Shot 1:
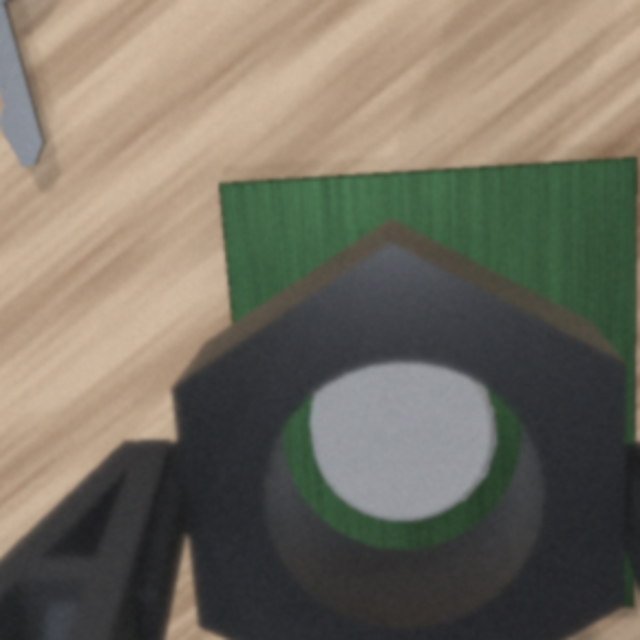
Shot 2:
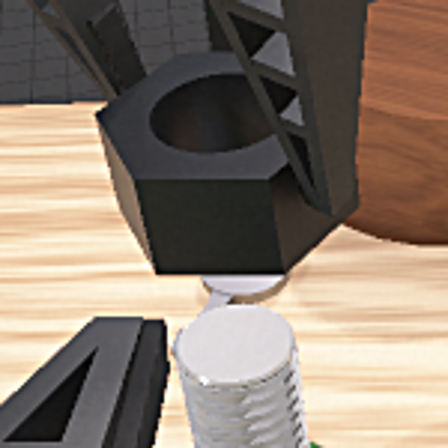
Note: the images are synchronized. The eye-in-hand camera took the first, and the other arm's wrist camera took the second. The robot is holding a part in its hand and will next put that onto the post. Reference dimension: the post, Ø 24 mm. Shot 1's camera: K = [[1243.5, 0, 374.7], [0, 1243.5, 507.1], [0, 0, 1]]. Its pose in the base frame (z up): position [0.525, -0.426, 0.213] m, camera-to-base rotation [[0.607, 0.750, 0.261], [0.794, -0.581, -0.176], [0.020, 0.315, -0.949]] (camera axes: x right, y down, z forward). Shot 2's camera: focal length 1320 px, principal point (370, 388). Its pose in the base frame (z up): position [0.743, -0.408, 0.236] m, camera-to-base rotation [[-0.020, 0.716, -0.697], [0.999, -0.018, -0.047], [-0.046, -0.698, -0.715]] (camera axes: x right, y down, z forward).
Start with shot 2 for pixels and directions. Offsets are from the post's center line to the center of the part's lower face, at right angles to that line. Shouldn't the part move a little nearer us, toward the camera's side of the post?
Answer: Yes

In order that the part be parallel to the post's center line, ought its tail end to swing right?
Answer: yes
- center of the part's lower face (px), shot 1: (402, 438)
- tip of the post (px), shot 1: (403, 436)
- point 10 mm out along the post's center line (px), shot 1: (407, 458)
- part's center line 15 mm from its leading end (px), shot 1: (403, 481)
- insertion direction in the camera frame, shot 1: [-0.02, -0.31, 0.95]
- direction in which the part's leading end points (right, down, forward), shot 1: [0.01, -0.32, 0.95]
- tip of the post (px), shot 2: (235, 341)
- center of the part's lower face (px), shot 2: (238, 208)
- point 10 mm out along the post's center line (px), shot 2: (228, 303)
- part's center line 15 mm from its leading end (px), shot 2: (225, 138)
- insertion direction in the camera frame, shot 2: [0.05, 0.70, 0.72]
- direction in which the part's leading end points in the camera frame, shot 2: [0.08, 0.71, 0.70]
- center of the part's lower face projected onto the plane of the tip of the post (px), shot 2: (254, 318)
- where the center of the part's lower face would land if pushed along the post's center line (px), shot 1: (393, 380)
